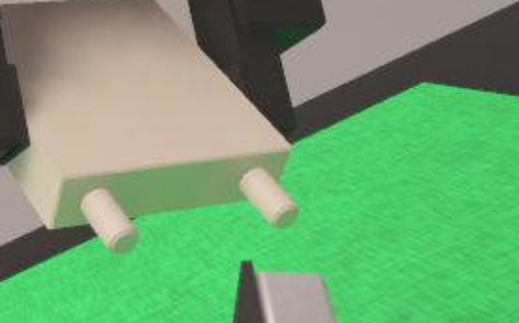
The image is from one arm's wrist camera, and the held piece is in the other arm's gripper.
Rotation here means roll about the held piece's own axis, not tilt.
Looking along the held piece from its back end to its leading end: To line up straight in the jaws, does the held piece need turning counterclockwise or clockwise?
Counterclockwise
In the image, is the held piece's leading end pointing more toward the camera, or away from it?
Toward
